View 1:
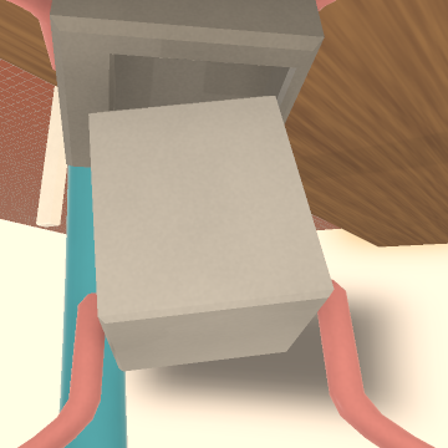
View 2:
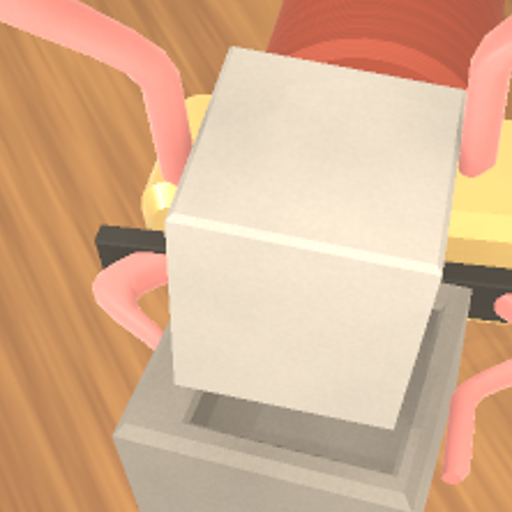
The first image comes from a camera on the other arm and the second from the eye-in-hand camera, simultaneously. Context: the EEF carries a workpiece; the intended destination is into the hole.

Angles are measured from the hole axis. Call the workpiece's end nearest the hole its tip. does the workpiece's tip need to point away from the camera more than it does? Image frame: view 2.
no

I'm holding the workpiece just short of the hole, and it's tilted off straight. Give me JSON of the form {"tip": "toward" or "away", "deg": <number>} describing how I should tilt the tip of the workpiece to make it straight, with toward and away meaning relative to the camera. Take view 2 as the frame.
{"tip": "toward", "deg": 3}

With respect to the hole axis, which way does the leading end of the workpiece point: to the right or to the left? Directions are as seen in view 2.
Left

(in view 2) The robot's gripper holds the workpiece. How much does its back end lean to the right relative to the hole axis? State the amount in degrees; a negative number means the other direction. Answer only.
7

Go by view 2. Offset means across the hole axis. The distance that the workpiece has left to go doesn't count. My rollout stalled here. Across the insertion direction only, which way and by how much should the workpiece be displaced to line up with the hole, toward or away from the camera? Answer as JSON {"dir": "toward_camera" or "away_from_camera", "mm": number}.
{"dir": "toward_camera", "mm": 1}

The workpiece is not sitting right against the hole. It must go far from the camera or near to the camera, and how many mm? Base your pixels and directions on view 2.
Near to the camera, by 1 mm.

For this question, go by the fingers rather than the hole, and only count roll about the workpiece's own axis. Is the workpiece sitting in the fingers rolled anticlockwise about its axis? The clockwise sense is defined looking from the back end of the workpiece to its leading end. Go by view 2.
No

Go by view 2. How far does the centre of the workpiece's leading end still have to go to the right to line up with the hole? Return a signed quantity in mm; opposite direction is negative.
2

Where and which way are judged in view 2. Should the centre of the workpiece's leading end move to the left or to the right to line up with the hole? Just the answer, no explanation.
Right

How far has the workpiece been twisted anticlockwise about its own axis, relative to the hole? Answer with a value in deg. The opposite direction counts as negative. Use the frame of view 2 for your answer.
6

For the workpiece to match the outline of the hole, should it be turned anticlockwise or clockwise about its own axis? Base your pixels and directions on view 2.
Clockwise

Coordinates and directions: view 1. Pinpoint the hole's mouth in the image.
(191, 121)

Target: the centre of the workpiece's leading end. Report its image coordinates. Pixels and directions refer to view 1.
(180, 154)

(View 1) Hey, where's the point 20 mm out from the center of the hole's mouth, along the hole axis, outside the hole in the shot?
(193, 194)

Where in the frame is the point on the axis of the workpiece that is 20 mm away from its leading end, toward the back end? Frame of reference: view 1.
(193, 236)

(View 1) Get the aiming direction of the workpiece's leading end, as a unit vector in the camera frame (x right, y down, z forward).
[-0.11, -0.84, 0.53]

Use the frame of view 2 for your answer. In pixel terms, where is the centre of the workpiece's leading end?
(303, 322)

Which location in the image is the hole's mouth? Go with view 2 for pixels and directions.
(319, 361)

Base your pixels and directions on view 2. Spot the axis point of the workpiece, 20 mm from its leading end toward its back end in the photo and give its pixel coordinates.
(314, 246)

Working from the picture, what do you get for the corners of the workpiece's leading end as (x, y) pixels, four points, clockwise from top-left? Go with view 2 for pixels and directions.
(230, 231), (414, 267), (387, 427), (181, 384)

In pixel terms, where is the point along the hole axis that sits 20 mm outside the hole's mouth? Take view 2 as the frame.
(316, 287)

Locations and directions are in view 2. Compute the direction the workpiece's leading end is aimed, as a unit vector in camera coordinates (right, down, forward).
[-0.07, 0.56, 0.82]

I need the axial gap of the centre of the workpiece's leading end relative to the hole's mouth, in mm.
10

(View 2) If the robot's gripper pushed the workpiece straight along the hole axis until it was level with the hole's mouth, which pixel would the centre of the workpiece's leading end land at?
(305, 357)

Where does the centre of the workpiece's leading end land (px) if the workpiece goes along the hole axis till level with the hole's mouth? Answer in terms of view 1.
(180, 119)

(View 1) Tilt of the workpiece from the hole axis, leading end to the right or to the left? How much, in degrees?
7° left
